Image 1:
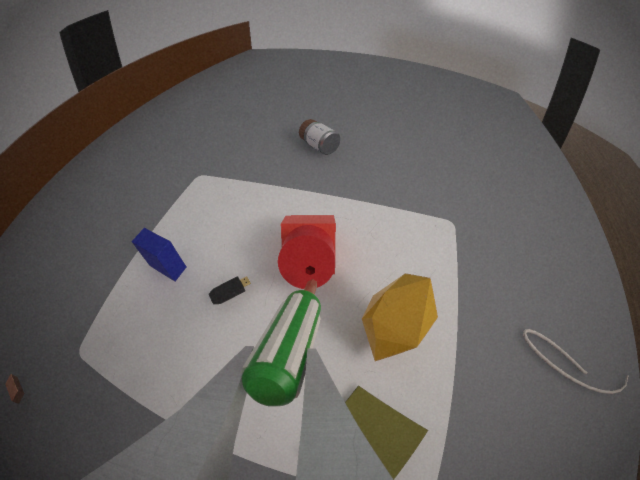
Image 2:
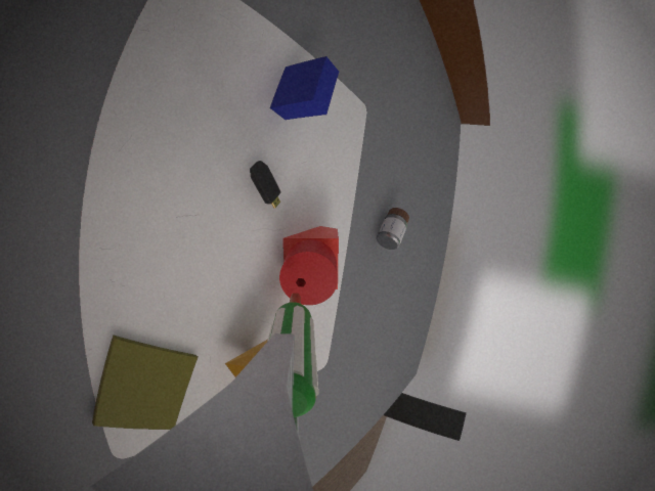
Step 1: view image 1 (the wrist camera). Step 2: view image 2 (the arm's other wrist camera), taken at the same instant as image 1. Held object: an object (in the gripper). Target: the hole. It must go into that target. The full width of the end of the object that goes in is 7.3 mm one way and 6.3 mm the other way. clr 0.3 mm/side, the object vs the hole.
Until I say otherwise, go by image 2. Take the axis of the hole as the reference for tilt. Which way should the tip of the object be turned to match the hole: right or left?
Right
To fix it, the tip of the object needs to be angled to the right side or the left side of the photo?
It needs to be angled to the right side.
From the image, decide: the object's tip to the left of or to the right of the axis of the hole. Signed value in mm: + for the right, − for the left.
-1.4
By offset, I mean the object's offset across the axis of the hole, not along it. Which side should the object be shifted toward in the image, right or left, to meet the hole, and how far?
Right, 1.4 mm
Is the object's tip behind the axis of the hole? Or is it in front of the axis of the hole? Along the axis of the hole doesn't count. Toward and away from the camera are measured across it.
Behind
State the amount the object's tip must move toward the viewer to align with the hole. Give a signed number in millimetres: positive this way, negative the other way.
+2.8
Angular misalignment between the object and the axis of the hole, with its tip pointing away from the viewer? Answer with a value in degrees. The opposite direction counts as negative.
+8
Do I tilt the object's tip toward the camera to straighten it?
Yes.
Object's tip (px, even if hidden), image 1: (312, 283)
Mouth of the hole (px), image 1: (310, 270)
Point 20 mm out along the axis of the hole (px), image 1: (309, 282)
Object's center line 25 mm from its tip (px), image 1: (306, 299)
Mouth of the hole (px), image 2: (300, 282)
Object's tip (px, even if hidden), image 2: (295, 297)
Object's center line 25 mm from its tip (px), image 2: (294, 311)
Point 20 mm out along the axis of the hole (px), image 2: (298, 295)
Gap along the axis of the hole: 18.1 mm
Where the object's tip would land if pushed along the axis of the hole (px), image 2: (298, 285)
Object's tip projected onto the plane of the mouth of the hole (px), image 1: (313, 273)
